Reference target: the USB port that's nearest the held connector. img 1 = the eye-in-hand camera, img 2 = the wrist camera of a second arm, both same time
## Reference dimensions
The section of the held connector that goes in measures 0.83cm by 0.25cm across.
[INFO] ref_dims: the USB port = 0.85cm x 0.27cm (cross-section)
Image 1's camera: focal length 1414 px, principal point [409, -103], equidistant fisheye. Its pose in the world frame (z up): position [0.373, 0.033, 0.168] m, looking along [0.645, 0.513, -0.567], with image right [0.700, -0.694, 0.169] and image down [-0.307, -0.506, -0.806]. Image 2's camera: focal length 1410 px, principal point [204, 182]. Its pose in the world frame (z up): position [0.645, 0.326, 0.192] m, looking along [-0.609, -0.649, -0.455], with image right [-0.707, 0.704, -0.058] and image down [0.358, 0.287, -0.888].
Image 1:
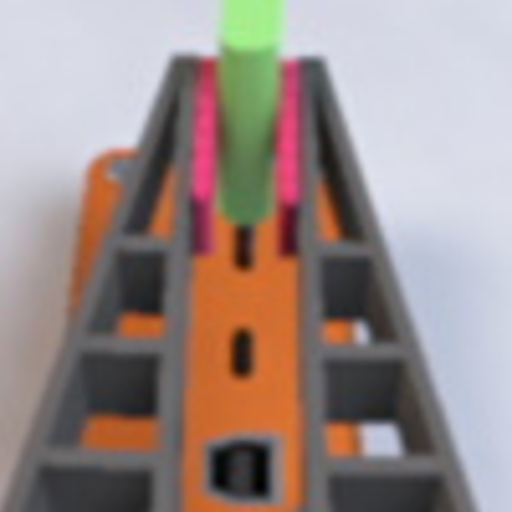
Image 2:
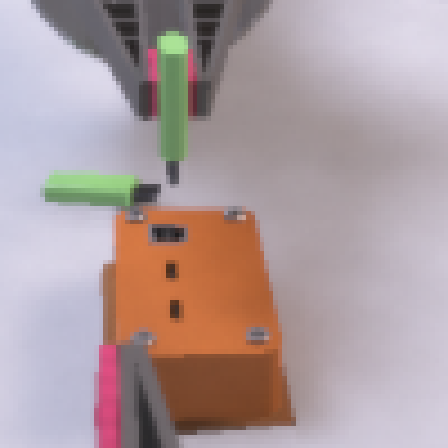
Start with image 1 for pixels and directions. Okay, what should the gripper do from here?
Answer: It's lined up and straight, so slide it straight in.
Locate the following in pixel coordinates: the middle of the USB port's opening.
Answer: [241, 352]
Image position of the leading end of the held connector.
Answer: [244, 228]
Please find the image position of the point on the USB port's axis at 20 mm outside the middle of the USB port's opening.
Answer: [243, 254]
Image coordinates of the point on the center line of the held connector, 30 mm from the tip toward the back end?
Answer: [249, 35]
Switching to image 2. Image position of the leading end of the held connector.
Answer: [172, 178]
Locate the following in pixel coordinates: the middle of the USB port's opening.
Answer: [171, 270]
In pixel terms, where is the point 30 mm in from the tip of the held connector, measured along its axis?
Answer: [173, 57]
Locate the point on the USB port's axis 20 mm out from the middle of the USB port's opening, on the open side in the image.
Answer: [172, 196]
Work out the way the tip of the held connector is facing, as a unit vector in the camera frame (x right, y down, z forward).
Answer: [-0.02, 0.89, 0.45]
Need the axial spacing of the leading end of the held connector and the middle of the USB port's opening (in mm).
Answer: 24.7 mm
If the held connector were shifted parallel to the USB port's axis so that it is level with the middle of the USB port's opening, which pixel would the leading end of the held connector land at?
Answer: [171, 270]
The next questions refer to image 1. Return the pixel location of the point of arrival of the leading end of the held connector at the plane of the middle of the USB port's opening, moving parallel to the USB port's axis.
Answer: [241, 352]
